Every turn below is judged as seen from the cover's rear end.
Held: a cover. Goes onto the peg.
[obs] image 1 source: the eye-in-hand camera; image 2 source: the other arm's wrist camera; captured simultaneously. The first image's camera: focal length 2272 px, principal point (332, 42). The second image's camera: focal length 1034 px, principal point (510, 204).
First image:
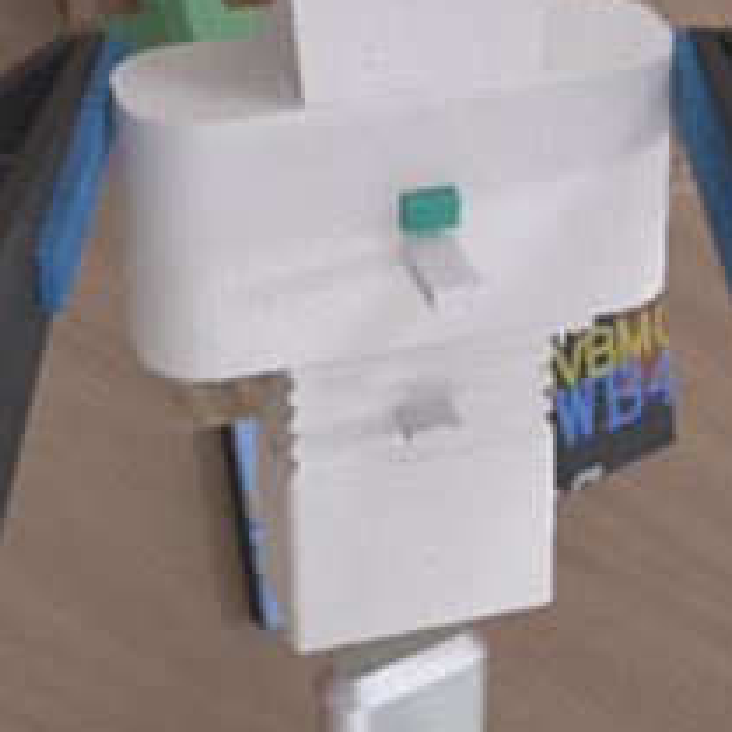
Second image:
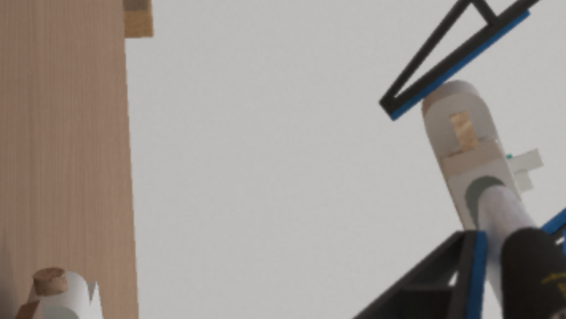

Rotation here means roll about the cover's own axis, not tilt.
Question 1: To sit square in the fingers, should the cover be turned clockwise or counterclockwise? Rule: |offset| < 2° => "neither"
Clockwise
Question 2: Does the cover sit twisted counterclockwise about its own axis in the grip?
Yes
